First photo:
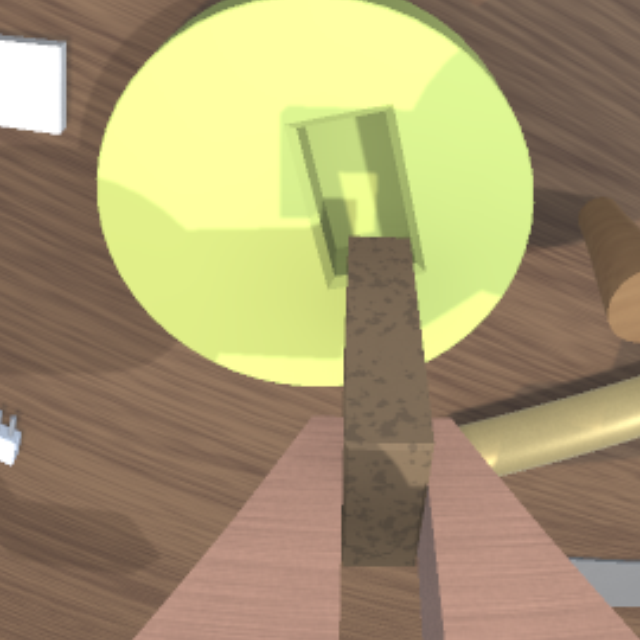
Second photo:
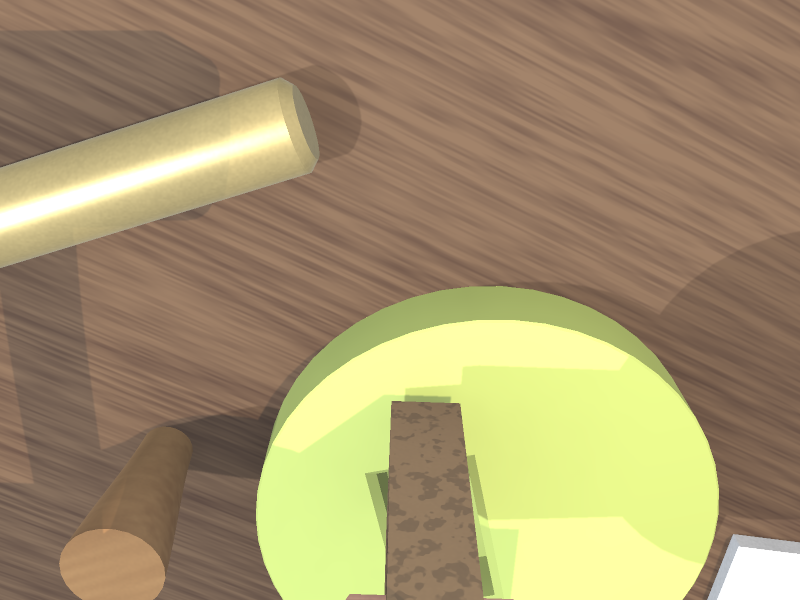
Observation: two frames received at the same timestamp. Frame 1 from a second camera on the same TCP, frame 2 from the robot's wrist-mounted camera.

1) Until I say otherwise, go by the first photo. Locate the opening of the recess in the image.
[358, 202]

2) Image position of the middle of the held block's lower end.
[375, 296]

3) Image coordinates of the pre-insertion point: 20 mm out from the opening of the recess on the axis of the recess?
[358, 249]

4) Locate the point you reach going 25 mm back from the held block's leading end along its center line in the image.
[377, 365]

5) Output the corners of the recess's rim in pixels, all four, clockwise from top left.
[295, 131], [385, 114], [416, 267], [334, 281]

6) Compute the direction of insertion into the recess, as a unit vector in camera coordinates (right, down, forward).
[0.00, -0.41, 0.91]

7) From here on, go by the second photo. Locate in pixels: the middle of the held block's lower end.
[421, 468]

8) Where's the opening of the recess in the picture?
[438, 542]

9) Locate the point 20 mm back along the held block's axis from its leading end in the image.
[423, 534]

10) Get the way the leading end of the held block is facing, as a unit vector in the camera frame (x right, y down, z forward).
[0.00, -0.41, 0.91]

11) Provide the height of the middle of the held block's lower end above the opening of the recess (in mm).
3.8

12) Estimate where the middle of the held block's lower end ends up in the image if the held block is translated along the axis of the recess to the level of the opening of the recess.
[421, 457]

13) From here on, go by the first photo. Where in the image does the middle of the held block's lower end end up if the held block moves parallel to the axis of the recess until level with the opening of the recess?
[375, 287]

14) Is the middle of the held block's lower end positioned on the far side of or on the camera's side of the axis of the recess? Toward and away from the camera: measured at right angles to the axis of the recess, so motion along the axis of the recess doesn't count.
far side

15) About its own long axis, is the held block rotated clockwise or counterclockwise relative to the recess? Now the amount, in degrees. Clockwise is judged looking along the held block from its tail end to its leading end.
13.9° clockwise

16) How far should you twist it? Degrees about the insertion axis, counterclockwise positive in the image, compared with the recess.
+13.9

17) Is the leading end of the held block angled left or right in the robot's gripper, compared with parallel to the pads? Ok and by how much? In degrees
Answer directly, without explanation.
0.0°
